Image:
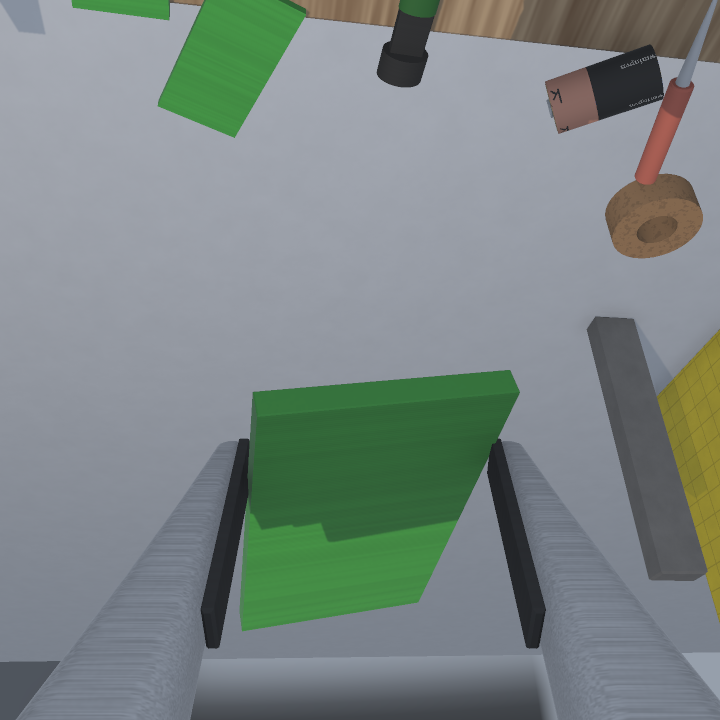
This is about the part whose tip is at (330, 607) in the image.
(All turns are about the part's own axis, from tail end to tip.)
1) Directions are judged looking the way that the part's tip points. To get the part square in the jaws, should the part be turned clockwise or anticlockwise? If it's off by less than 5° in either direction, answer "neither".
clockwise
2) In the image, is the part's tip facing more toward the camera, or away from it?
away
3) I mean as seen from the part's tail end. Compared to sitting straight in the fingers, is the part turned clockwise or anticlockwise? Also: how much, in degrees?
13° anticlockwise
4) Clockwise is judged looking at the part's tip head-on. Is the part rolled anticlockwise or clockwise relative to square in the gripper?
clockwise
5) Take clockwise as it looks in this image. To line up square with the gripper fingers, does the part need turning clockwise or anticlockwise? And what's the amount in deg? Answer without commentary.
13° clockwise
